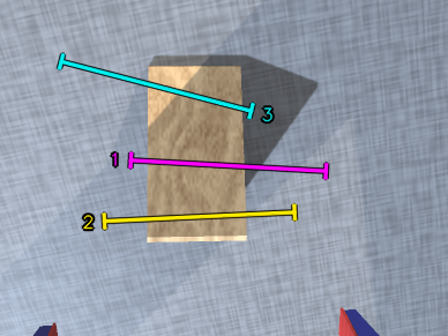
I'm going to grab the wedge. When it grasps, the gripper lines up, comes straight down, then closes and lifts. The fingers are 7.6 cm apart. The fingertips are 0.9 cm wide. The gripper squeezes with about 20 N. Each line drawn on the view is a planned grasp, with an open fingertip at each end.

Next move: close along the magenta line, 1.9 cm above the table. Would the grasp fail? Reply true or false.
false
